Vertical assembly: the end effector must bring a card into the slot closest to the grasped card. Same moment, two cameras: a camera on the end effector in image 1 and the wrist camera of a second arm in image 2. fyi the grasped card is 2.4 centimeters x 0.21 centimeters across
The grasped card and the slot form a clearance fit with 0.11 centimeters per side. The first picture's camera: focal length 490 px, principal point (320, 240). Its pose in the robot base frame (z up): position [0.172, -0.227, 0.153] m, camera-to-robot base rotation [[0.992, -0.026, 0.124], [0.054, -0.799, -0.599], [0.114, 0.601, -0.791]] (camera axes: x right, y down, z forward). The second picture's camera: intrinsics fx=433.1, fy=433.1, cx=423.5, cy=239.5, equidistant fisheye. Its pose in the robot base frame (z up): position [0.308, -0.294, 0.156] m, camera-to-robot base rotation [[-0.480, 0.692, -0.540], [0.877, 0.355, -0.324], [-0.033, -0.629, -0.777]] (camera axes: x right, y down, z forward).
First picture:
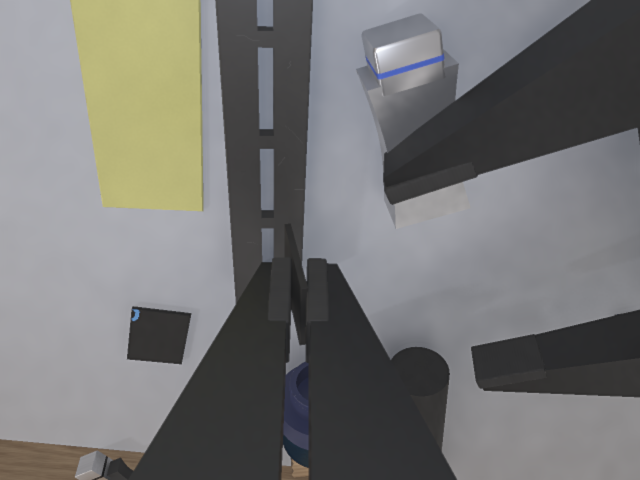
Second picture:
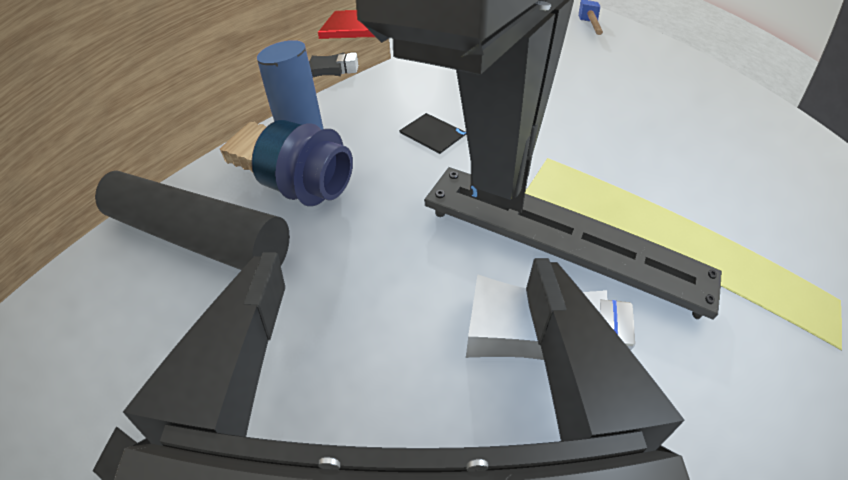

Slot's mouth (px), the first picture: (268, 257)
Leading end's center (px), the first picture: (287, 251)
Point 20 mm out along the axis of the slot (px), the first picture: (270, 295)
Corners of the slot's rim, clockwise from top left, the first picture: (261, 228), (274, 228), (274, 284), (262, 284)
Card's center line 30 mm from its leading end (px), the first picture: (302, 313)
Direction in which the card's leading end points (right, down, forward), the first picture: [-0.20, -0.60, 0.78]
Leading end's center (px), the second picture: (496, 202)
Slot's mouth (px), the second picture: (483, 198)
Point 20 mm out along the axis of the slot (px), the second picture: (486, 165)
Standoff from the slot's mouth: 0.73 cm
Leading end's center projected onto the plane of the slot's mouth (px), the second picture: (494, 213)
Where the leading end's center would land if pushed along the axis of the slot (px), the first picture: (286, 239)

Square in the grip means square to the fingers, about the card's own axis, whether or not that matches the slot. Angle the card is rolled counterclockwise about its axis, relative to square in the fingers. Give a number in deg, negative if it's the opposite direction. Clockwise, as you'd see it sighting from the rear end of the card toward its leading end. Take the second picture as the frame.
0

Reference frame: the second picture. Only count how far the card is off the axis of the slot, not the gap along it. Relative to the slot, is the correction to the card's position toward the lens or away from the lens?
Away from the lens

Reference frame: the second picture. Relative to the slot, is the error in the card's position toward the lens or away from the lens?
Toward the lens

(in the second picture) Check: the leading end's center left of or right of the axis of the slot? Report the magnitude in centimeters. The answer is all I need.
Right, 0.58 cm

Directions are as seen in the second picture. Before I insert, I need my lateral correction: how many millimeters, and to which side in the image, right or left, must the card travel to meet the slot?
5.8 mm, left
